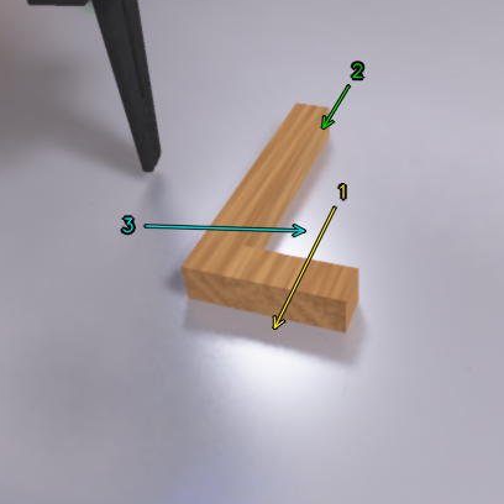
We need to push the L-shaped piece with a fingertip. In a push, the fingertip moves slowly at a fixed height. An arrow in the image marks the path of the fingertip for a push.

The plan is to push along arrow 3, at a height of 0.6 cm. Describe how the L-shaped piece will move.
It slides, and turns counterclockwise by about 25° (seen from above).

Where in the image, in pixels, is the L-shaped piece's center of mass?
(273, 213)

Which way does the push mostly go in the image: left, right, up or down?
right

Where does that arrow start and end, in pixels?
From (145, 226) to (303, 230)
